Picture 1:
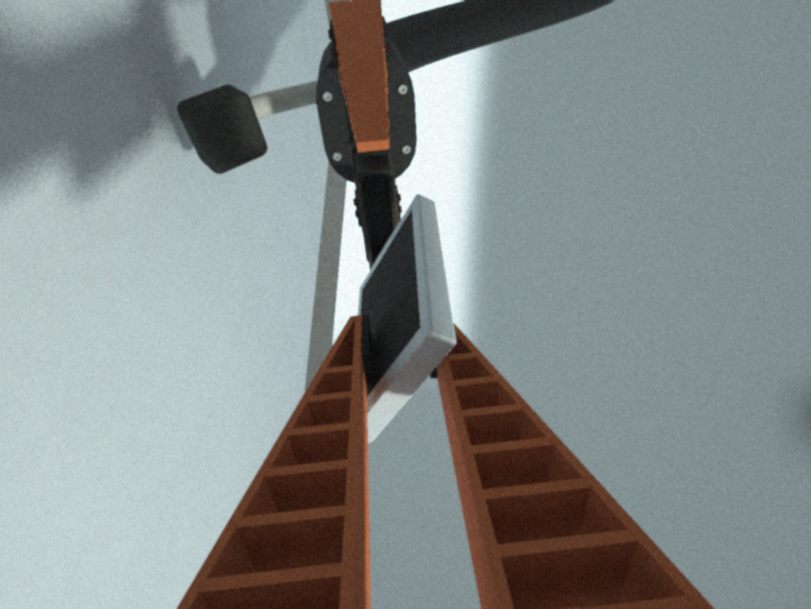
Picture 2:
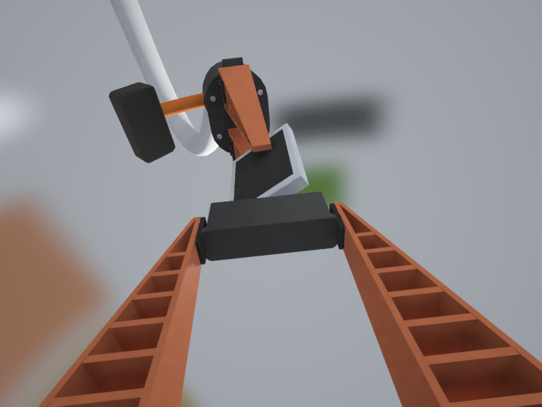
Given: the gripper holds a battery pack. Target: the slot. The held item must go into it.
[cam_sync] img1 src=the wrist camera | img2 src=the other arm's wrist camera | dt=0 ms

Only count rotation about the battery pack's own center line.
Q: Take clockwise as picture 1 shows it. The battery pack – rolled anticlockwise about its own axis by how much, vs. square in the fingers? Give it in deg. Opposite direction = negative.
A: -32.1
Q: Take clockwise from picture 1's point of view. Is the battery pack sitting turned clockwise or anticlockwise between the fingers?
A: clockwise
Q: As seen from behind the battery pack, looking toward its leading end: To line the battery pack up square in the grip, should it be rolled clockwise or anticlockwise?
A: anticlockwise
